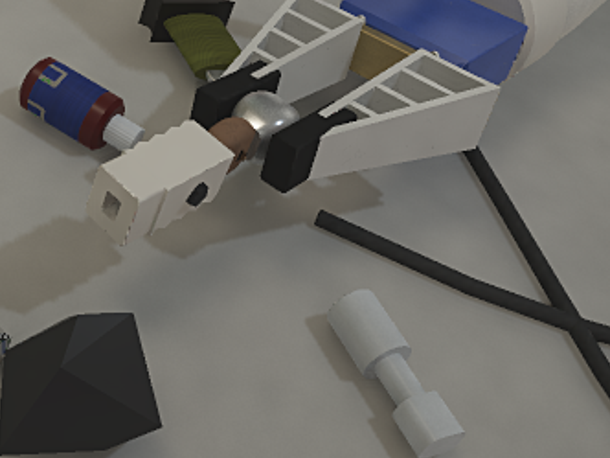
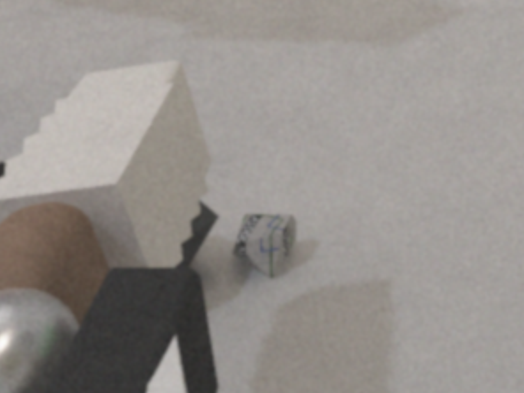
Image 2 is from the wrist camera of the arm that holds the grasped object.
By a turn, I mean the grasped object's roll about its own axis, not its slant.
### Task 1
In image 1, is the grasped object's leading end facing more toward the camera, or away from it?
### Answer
toward
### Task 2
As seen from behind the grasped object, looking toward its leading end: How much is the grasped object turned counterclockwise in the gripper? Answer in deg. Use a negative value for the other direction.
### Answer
8
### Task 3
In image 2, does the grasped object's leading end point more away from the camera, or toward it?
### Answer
away
